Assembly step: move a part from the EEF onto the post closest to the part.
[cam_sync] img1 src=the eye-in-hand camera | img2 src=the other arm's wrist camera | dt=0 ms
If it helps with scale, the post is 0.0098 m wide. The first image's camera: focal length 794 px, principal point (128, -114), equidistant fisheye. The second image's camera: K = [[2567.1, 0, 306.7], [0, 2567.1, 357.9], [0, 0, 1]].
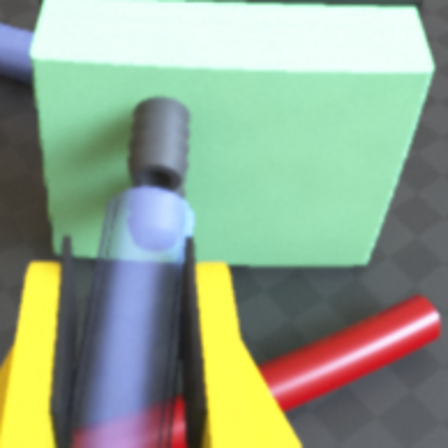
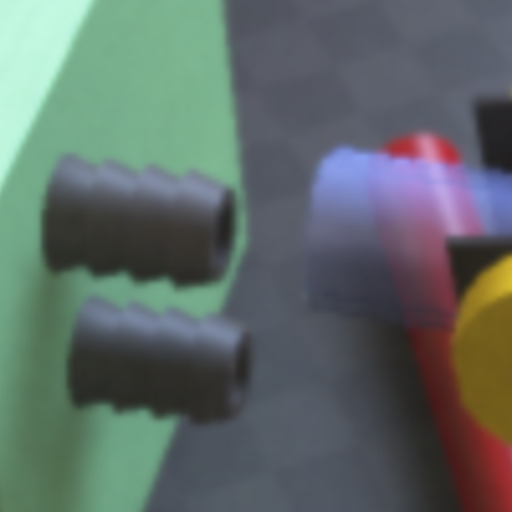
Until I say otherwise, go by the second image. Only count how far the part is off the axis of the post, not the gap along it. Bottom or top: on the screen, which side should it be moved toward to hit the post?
bottom
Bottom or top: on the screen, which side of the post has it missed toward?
top
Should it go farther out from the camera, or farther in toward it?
Farther out from the camera, 2 mm.
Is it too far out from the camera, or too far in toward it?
Too far in toward the camera, 2 mm.
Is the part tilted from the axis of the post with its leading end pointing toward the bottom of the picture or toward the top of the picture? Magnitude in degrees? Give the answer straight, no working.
0°
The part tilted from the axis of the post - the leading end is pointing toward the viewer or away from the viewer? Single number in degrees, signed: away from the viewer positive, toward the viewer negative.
3
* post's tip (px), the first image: (156, 180)
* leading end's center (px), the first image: (149, 213)
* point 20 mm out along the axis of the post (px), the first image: (147, 289)
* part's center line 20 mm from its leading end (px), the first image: (133, 330)
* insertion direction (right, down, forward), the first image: [0.08, -0.50, 0.86]
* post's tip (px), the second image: (224, 235)
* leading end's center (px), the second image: (324, 230)
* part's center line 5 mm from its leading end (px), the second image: (386, 239)
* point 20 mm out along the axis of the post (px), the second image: (471, 269)
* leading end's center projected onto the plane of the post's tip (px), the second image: (220, 215)
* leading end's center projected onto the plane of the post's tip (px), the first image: (153, 169)
